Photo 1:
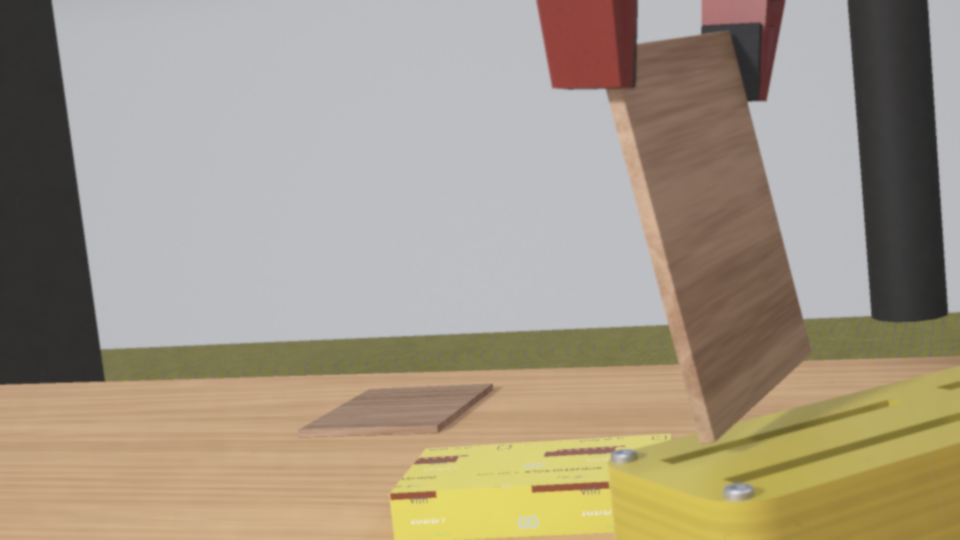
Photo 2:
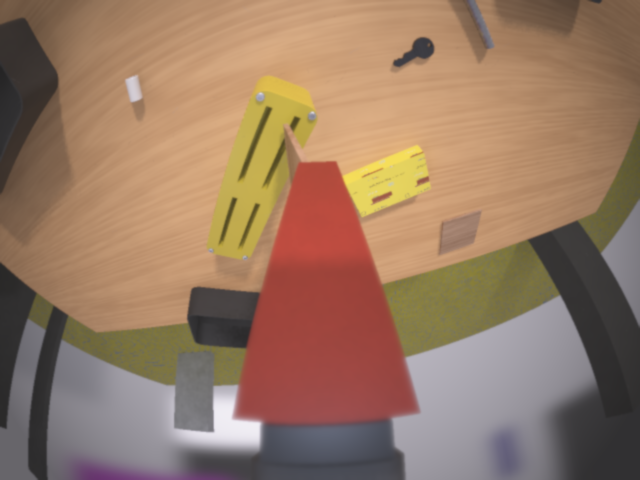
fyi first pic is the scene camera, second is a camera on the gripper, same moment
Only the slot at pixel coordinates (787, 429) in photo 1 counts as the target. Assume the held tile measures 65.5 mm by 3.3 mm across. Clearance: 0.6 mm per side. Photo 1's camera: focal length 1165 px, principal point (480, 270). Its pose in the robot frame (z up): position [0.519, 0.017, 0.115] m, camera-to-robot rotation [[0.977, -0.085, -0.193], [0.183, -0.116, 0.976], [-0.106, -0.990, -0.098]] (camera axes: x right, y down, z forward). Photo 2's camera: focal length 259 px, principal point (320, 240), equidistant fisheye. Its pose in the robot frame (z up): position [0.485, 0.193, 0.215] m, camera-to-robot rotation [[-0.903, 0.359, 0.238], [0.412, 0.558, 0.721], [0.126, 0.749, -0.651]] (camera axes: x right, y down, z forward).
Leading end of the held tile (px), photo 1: (761, 394)
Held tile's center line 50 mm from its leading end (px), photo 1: (706, 182)
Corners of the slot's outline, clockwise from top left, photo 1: (659, 460), (888, 399), (903, 402), (672, 464)
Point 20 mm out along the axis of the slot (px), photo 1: (780, 340)
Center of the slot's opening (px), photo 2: (278, 156)
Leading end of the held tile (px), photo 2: (290, 166)
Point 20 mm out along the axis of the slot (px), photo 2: (278, 170)
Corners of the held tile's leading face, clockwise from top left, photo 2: (282, 124), (287, 123), (296, 201), (292, 202)
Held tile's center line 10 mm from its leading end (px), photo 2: (292, 172)
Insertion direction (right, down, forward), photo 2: [-0.13, -0.75, 0.65]
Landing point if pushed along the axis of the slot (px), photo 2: (290, 161)
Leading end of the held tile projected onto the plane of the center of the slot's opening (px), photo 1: (763, 421)
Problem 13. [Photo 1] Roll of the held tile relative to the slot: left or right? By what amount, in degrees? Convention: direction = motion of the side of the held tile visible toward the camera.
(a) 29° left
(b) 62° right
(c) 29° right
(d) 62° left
c
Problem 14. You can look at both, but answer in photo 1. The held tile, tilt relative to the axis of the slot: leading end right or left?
Right
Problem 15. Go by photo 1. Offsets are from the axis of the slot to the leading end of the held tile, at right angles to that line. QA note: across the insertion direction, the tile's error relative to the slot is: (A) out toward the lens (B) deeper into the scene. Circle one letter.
B
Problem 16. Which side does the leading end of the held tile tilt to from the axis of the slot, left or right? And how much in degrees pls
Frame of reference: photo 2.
Left, 8°
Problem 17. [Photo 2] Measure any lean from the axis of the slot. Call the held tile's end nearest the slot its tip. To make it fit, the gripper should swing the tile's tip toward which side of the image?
Right
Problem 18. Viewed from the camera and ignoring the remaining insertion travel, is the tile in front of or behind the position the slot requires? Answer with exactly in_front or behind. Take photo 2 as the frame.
behind
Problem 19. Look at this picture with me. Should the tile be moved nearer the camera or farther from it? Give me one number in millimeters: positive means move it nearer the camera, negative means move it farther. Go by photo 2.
+5.2 mm
